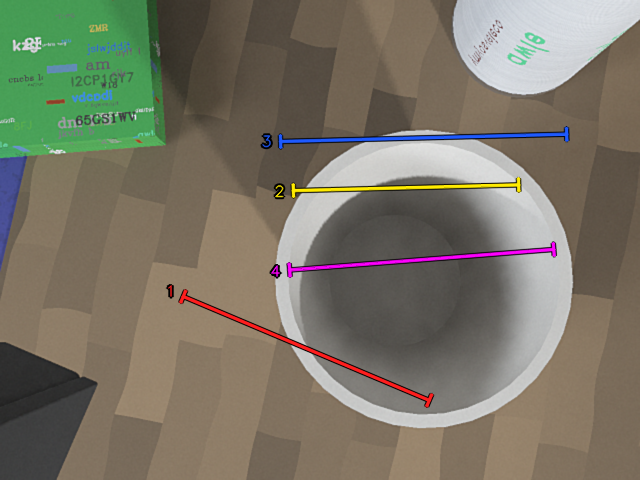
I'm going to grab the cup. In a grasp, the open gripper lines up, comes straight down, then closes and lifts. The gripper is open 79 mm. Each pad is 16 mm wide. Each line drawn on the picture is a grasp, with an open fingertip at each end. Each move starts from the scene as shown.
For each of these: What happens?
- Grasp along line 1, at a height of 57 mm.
A finger hits the cup on the way in.
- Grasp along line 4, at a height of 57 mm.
A finger hits the cup on the way in.
